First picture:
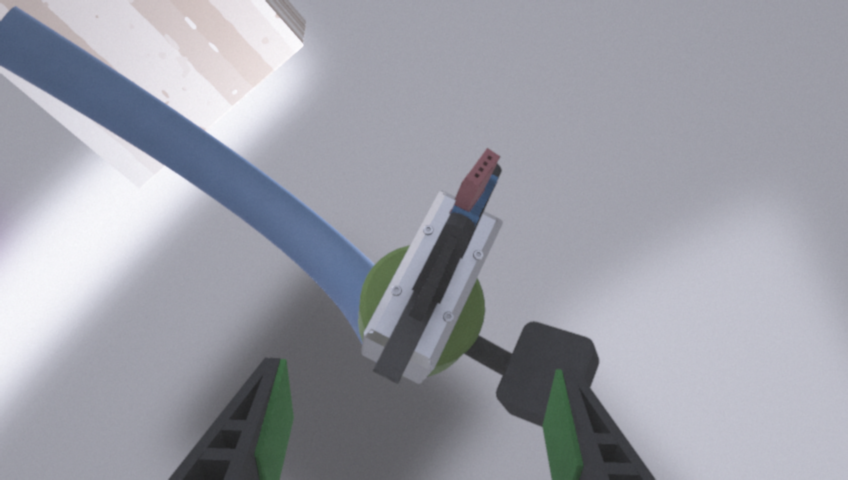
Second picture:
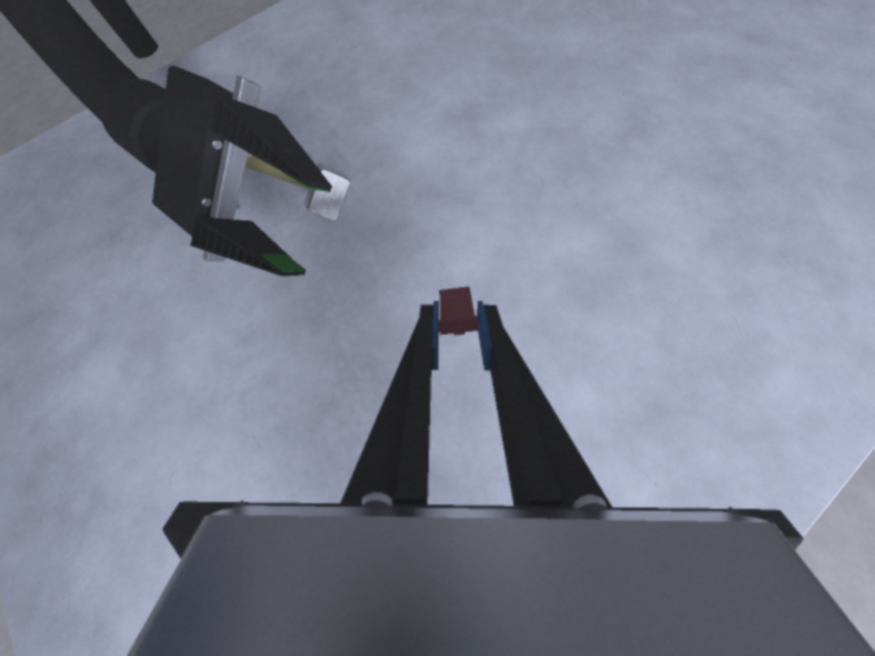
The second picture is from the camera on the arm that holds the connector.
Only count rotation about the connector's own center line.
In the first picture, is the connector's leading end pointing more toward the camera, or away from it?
toward
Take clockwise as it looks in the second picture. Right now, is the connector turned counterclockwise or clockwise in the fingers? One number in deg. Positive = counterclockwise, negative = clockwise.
8
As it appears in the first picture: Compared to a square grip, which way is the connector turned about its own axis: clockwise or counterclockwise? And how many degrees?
clockwise, 8°
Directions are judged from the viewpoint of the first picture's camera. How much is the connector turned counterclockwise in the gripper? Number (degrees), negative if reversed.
-8
